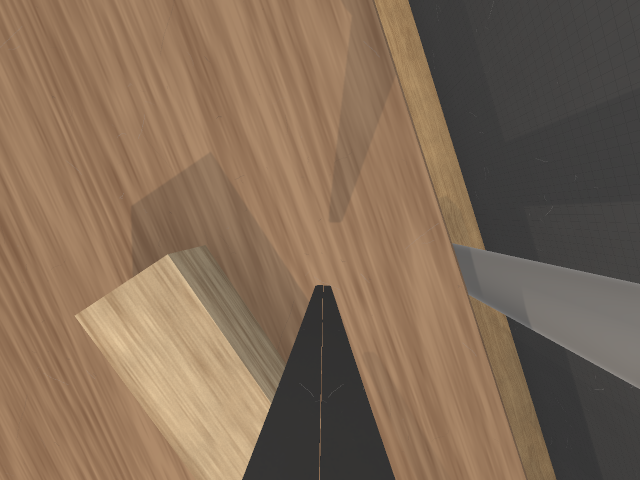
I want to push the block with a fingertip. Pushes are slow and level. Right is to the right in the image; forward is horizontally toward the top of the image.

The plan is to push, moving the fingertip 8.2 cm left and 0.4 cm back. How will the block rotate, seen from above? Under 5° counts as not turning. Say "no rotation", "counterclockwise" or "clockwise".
counterclockwise

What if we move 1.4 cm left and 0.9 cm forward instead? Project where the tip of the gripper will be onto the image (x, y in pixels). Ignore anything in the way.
(296, 272)
